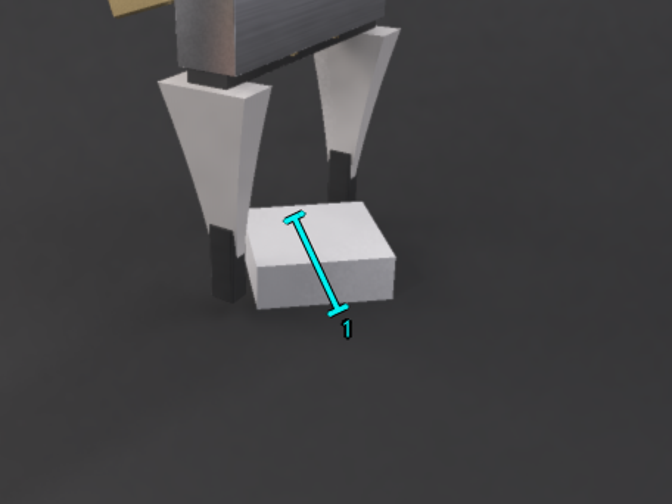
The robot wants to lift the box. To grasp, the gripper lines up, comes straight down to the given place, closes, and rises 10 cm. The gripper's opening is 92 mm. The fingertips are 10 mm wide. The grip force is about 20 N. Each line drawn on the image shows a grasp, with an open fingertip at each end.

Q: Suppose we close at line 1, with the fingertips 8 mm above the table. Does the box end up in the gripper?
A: Yes
